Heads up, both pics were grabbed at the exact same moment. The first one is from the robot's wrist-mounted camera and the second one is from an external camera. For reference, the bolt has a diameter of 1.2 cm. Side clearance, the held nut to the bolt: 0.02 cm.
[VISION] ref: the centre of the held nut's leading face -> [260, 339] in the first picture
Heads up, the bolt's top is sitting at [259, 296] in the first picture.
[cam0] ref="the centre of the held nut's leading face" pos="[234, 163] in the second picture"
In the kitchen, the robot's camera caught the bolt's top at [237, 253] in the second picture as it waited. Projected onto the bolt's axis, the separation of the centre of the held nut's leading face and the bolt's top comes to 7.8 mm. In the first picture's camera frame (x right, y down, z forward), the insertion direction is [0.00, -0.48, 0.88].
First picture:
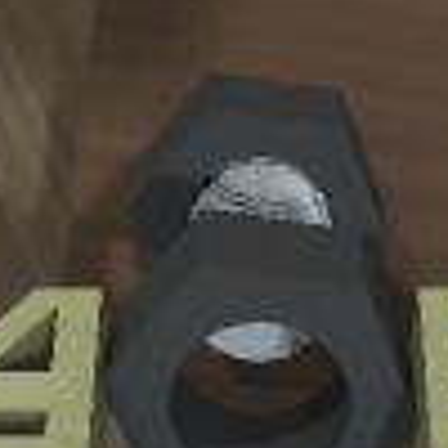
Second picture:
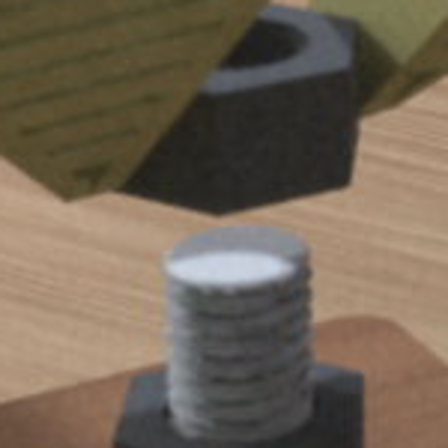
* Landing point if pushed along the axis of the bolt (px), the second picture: [236, 252]
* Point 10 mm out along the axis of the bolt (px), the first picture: [260, 355]
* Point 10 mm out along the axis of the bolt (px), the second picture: [234, 137]
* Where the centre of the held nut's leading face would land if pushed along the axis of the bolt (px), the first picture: [259, 294]
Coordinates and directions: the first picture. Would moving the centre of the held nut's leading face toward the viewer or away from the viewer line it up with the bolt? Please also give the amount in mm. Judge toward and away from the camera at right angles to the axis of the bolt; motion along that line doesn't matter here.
Away, 0.2 mm
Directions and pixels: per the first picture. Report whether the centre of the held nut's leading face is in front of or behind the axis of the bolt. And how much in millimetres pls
In front, 0.2 mm
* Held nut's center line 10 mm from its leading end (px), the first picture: [260, 404]
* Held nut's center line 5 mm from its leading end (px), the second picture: [232, 104]
